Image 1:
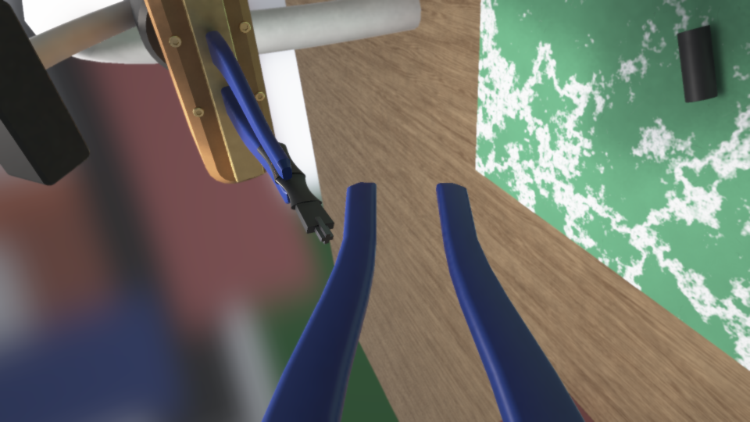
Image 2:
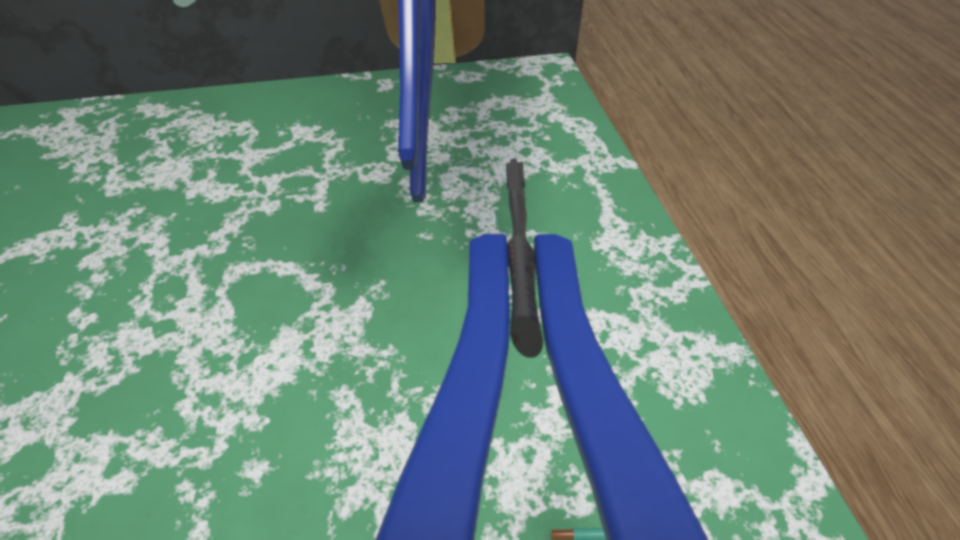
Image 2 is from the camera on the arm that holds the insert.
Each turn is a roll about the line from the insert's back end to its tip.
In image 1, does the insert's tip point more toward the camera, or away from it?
Toward

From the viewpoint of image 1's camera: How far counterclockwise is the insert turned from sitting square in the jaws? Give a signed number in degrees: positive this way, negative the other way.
-14

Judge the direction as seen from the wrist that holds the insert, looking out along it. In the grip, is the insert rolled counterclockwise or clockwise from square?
Counterclockwise
